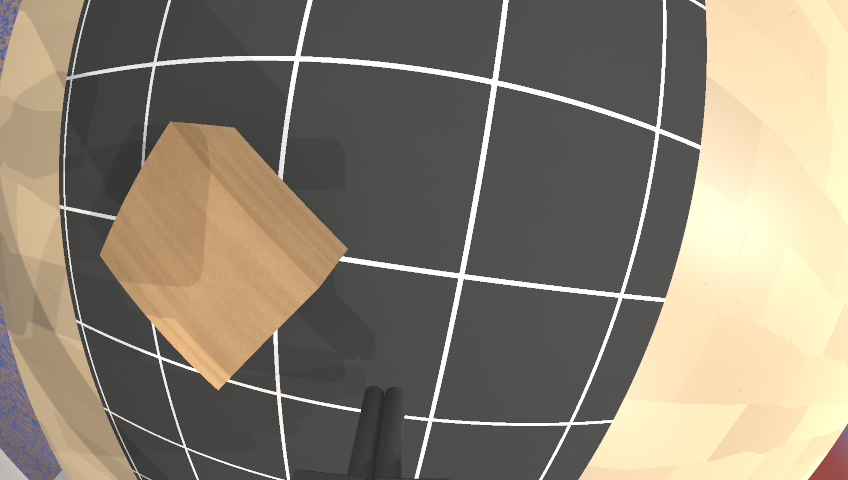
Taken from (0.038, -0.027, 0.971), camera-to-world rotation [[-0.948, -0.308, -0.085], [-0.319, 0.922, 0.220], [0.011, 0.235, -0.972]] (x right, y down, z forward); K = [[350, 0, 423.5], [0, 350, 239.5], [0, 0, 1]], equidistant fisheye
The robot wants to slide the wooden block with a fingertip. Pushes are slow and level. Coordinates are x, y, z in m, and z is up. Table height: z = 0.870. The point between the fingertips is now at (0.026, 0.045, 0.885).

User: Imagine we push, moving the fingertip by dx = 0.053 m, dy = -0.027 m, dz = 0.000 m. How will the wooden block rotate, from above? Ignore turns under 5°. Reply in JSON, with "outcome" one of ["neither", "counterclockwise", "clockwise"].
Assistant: {"outcome": "neither"}

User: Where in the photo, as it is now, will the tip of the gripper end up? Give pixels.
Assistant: (236, 269)

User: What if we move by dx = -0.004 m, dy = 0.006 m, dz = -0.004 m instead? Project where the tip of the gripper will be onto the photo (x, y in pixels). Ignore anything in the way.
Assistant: (393, 408)
